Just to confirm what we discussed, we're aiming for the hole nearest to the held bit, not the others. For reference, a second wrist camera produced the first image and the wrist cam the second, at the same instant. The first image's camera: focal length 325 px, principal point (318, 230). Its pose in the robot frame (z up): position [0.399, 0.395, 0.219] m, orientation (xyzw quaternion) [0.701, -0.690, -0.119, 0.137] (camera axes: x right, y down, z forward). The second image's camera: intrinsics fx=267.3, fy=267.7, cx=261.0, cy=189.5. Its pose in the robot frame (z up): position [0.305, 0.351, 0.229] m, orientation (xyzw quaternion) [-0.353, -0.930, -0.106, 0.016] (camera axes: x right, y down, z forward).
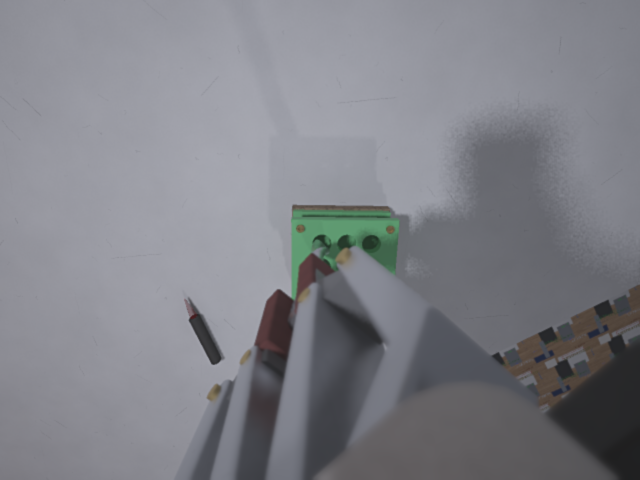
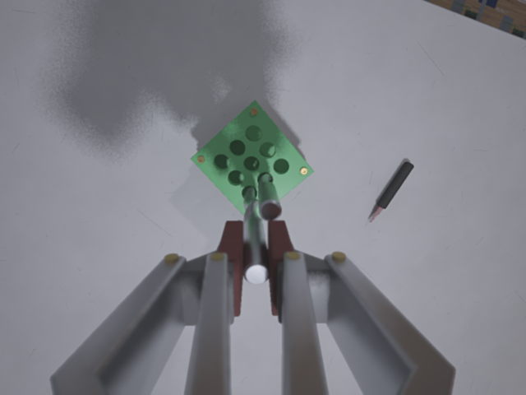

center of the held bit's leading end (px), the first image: (321, 247)
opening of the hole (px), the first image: (321, 243)
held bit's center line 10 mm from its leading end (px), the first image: (320, 252)
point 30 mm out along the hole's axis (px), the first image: (323, 260)
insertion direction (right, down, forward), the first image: [-0.02, -0.25, 0.97]
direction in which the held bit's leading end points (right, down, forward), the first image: [0.07, -0.22, 0.97]
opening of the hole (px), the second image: (249, 193)
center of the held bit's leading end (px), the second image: (251, 194)
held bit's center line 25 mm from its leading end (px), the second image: (252, 208)
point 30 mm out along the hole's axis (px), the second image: (248, 206)
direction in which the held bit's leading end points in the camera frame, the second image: [-0.06, -0.34, 0.94]
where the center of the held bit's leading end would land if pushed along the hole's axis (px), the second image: (251, 192)
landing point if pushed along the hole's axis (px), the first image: (320, 245)
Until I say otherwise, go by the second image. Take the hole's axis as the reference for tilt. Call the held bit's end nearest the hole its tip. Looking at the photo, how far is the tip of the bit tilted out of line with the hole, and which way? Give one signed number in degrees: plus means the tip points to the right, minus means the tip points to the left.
-3°
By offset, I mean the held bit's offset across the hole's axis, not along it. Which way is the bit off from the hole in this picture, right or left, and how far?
Right, 1.2 mm
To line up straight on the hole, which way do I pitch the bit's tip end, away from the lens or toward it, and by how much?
Away from the lens, 5°
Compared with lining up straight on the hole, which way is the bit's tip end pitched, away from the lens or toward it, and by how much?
Toward the lens, 5°
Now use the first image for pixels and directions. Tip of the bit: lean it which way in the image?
Left
